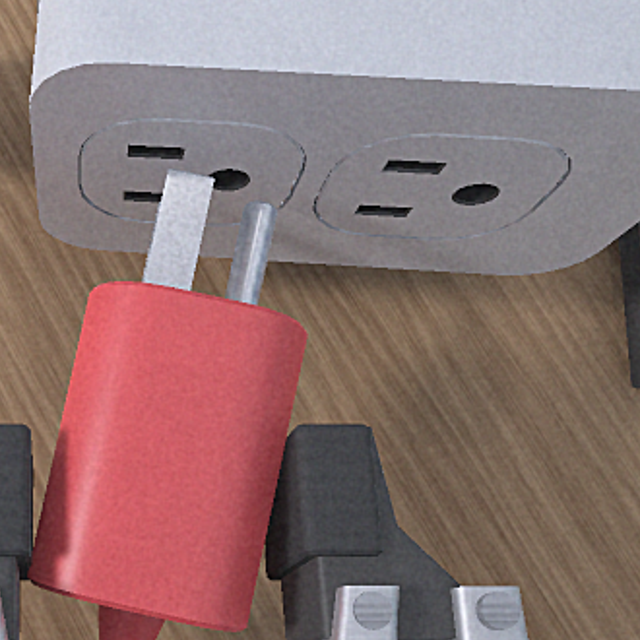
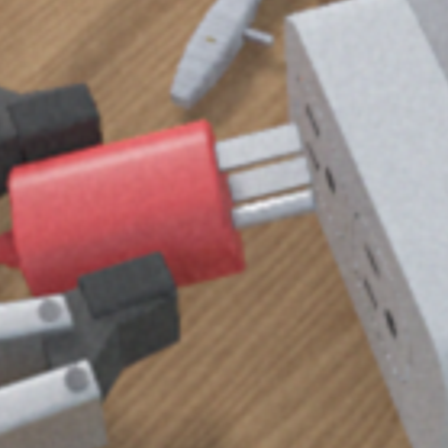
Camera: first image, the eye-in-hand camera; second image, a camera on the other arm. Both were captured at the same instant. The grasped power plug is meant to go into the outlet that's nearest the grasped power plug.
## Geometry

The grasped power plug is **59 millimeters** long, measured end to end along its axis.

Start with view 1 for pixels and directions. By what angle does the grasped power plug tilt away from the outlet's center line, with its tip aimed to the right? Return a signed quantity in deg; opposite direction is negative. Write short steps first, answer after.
Tip at (220, 197)
50 mm back along its center line: (146, 542)
If it were straight, that would be at (204, 548)
The difference has a component of 58.9 px to the left
At about 7.48 px/mm, that's 58.9 / 7.48 = 7.9 mm
Its tail end leans asin(7.9 / 50) = 9° that way, so its tip points to the right
Answer: 9
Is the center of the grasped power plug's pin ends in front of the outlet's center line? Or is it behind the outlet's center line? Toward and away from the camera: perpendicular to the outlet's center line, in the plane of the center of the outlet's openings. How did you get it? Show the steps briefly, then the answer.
View 1: tip at (220, 197), outlet at (187, 177)
View 2: tip at (310, 175), outlet at (321, 158)
Let g be the gap along the axis, d the offset away from view 1's camera, and s the offset to the right in view 1
s ≈ 4.9 mm
In view 1 it looks 2.6 mm out along the axis: 0.87 g + 0.49 d - 0.01 s = 2.6
In view 2 it looks 2.7 mm across the axis (down is positive): 0.65 d + 0.76 s = 2.7
Solving: g = 3.9 mm, d = -1.6 mm
Answer: in front
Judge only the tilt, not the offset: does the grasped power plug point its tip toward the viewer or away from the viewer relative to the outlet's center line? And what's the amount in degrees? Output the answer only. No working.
7° toward
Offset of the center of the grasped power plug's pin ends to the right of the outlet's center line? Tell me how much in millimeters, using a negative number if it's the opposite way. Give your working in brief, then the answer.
Tip at (220, 197), outlet at (187, 177)
Gap along the axis ≈ 3.9 mm
Pushed straight in, it lands at (221, 172)
Its miss has a component of 34.2 px to the right
Scale that way ≈ 7.03 px/mm
Offset = 34.2 / 7.03 = 4.9 mm
Answer: 4.9
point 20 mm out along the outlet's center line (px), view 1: (180, 307)
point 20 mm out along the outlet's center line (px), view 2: (228, 185)
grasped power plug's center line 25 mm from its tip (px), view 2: (190, 205)
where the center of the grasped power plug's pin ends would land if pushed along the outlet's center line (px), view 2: (328, 170)
